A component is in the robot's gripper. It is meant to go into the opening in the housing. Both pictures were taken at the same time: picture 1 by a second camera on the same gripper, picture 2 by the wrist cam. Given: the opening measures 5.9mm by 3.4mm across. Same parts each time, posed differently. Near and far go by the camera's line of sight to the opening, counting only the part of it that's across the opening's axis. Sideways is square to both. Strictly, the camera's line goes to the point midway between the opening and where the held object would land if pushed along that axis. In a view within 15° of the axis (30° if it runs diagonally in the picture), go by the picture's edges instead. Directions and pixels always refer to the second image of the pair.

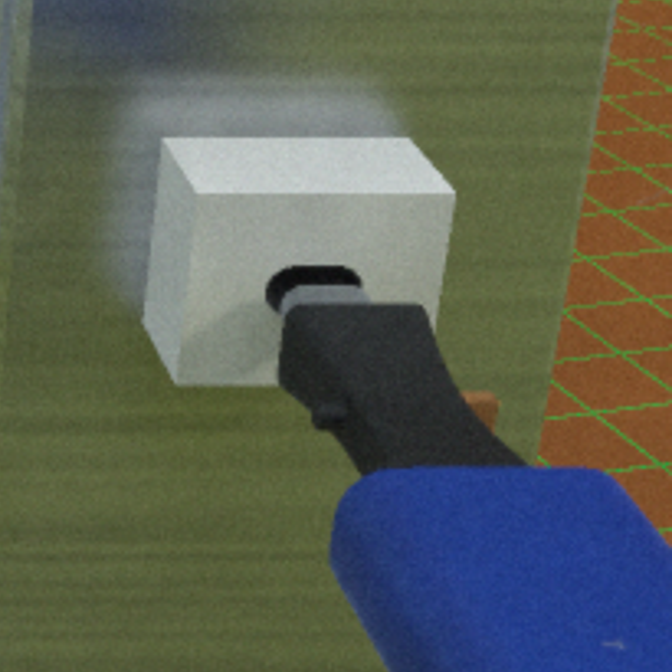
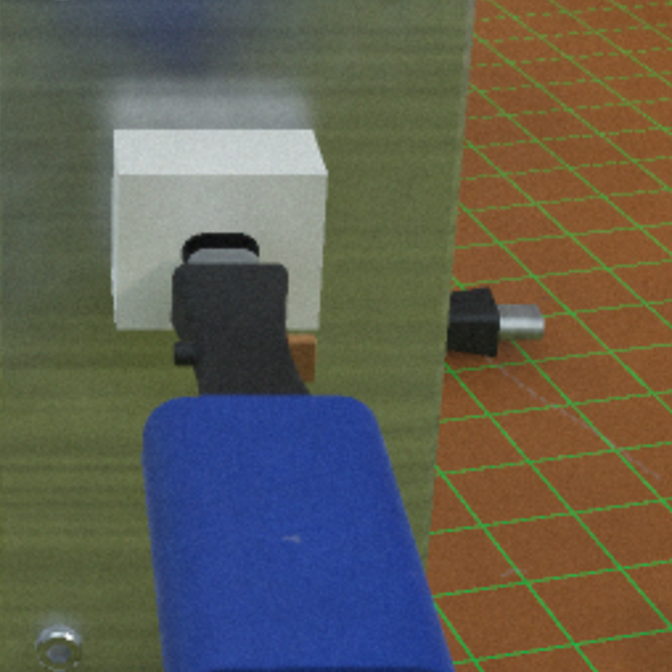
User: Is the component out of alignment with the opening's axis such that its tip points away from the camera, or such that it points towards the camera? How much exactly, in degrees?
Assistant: 0.0°
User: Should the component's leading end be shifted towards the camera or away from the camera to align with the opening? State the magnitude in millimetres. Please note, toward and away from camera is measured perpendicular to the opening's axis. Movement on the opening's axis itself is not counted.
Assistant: 0.0 mm
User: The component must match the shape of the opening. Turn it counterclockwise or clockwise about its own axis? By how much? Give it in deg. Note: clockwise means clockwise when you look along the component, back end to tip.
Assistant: 0.0°
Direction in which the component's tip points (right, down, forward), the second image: [0.00, -0.39, 0.92]
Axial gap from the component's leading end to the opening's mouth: 2.0 mm

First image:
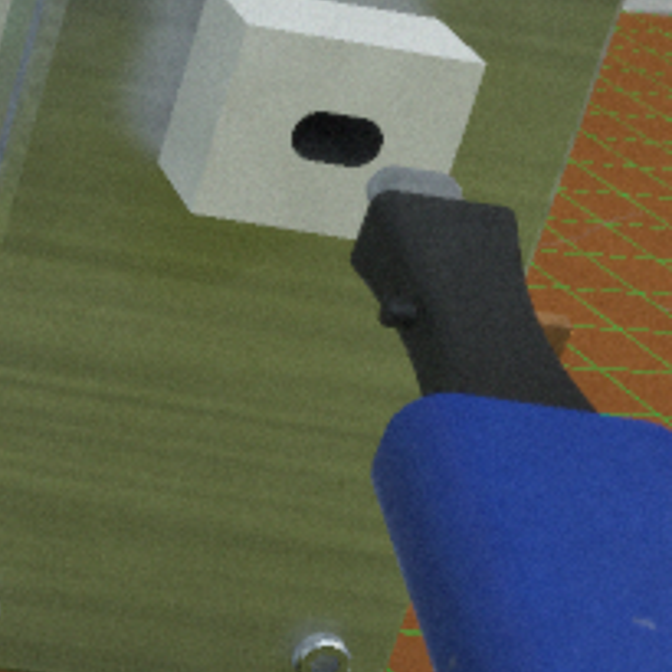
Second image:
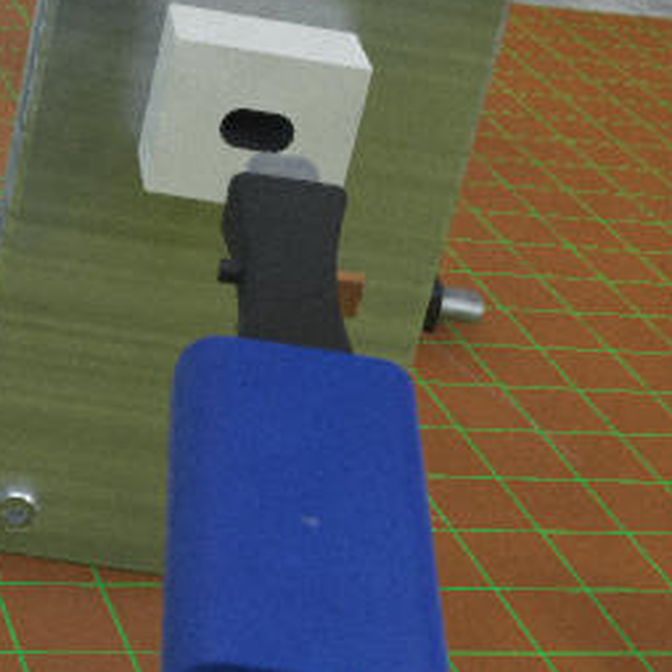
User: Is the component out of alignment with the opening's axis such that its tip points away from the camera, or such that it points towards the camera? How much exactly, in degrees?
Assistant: 7.9° towards
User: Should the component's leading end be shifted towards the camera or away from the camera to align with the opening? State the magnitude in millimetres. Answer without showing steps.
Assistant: 1.5 mm away
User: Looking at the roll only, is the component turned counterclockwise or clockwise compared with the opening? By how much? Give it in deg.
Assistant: 2.9° counterclockwise
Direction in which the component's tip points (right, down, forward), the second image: [0.08, -0.52, 0.85]
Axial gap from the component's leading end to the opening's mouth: 12.0 mm

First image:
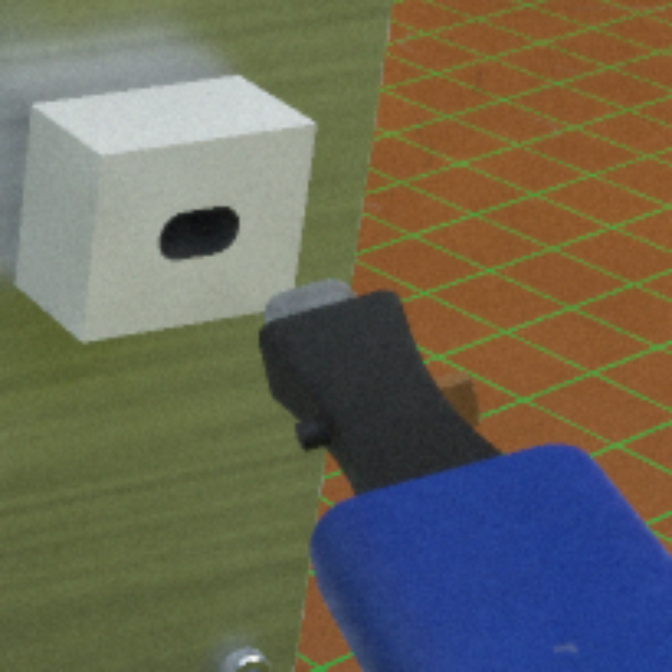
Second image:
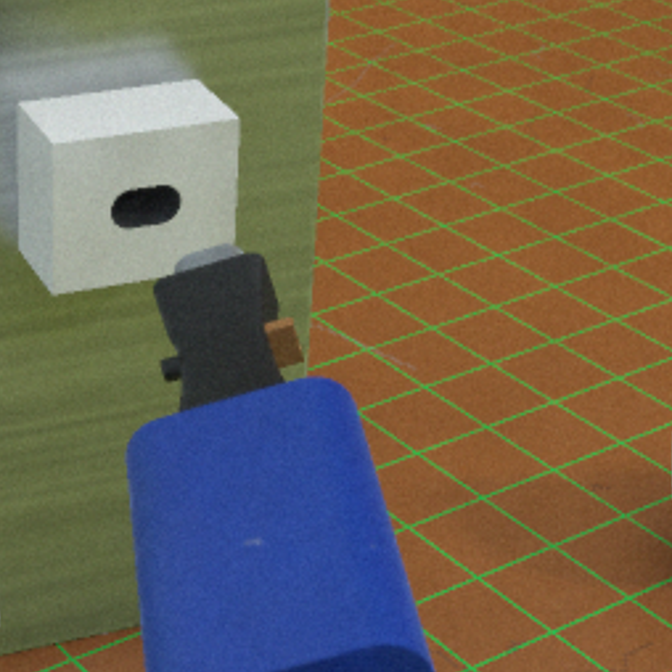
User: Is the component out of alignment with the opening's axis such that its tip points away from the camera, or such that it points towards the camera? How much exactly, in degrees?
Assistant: 12.2° away
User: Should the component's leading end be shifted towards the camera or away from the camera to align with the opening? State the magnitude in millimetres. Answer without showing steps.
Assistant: 1.1 mm towards
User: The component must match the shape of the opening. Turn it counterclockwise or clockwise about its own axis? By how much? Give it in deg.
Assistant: 17.8° clockwise
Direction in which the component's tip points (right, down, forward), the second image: [0.00, -0.39, 0.92]
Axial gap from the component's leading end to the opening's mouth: 9.9 mm
